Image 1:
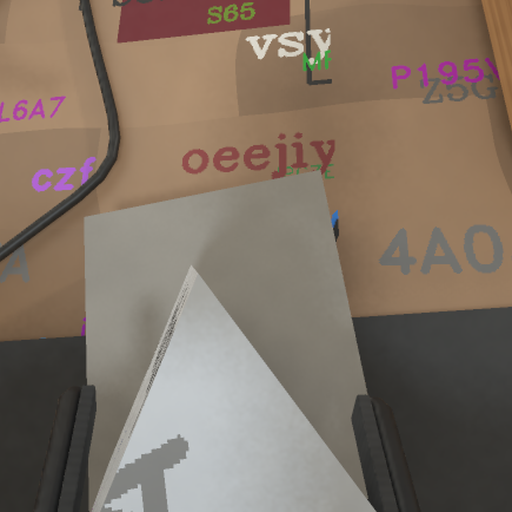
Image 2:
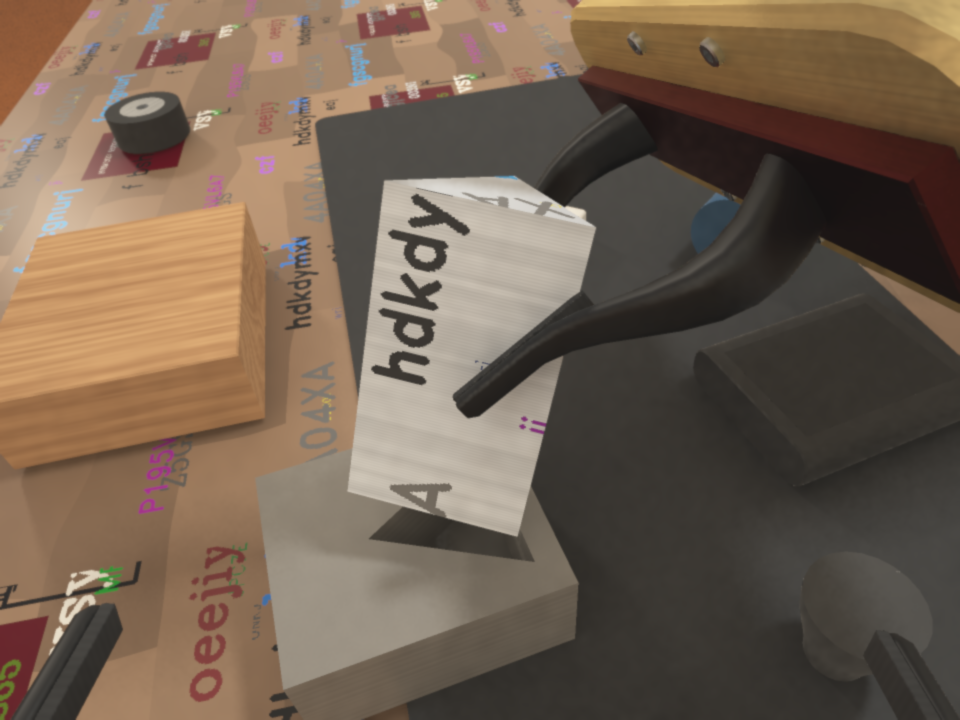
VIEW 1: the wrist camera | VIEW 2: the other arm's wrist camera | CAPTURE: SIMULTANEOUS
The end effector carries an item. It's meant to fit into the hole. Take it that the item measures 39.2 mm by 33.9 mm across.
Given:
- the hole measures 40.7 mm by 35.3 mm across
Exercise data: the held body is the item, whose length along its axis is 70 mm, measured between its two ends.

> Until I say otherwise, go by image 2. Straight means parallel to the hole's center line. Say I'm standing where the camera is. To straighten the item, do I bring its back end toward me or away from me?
Toward
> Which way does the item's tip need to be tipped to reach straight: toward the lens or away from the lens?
Away from the lens, by 16.7°.
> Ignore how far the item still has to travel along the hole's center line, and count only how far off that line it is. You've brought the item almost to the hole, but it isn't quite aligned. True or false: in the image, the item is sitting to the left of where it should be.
True
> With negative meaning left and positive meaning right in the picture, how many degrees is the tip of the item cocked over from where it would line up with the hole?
-16.8°
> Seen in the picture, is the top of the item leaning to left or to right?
right
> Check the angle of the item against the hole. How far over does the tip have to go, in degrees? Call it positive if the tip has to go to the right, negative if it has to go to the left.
+16.8°
